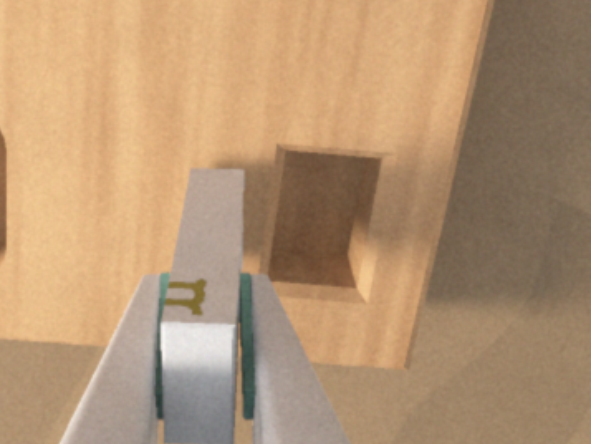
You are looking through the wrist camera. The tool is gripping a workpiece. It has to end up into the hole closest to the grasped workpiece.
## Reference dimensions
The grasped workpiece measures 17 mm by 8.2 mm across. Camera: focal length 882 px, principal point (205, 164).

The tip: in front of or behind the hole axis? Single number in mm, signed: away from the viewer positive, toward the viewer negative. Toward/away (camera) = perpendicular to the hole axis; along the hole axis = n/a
-5.6
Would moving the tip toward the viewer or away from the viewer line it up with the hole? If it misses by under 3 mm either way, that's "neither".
Away
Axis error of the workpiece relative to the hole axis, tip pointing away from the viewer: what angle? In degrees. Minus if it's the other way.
1
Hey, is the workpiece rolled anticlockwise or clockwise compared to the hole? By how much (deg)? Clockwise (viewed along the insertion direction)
Anticlockwise, 5°
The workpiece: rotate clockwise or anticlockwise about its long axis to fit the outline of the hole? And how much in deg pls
Clockwise, 5°
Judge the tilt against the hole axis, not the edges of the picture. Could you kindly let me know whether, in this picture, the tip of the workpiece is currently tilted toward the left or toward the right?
The tip is tilted toward the right.
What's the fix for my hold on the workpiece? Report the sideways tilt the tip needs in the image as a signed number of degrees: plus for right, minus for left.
-3°
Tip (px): (217, 217)
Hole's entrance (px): (324, 226)
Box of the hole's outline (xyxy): [267, 154, 384, 294]
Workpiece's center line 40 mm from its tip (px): (199, 374)
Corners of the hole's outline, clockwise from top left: (286, 154), (384, 163), (358, 294), (267, 286)
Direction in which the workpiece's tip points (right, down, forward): [0.06, -0.40, 0.91]
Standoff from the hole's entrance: 2.1 mm
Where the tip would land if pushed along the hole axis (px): (216, 210)
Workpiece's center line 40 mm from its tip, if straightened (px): (221, 378)
